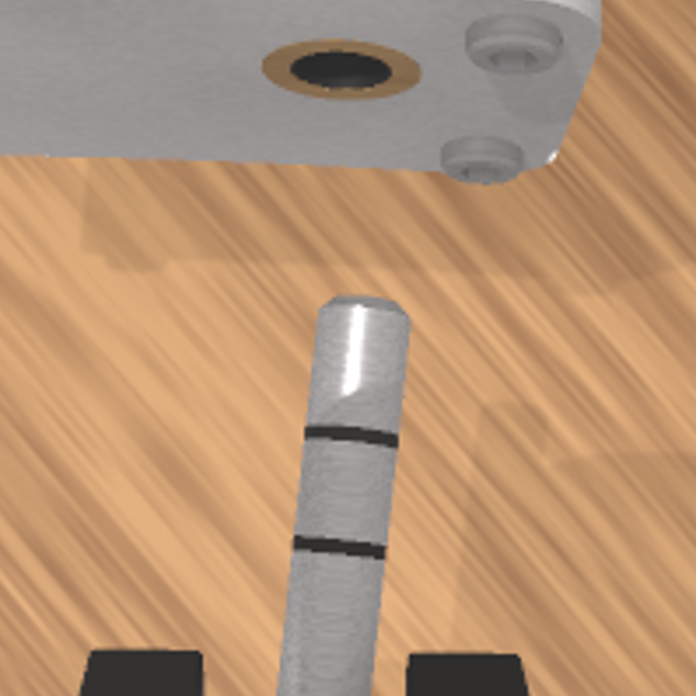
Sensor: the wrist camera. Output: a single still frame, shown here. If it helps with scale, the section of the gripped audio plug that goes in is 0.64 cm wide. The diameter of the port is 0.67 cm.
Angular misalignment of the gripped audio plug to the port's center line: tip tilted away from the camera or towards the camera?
Towards
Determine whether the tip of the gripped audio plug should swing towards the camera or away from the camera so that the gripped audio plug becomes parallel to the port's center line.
Away
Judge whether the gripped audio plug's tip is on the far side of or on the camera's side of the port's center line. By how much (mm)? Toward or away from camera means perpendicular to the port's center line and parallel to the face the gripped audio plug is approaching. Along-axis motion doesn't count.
7.4 mm to the far side
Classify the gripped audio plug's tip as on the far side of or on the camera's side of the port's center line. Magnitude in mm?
7.4 mm to the far side
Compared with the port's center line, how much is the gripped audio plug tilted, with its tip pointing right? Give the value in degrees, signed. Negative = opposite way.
+3
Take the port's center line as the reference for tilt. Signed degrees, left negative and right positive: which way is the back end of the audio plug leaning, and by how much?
-3°
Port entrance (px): (341, 70)
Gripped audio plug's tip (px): (366, 301)
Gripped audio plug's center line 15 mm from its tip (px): (342, 519)
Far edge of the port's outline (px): (340, 89)
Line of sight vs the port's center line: 67 deg
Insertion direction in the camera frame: [0.05, -1.00, 0.02]
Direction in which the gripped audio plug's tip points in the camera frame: [0.11, -0.99, -0.08]
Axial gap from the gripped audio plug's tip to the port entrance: 13.9 mm
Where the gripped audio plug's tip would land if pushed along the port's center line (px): (375, 112)
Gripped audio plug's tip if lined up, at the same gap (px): (331, 269)
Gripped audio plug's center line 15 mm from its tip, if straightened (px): (355, 518)
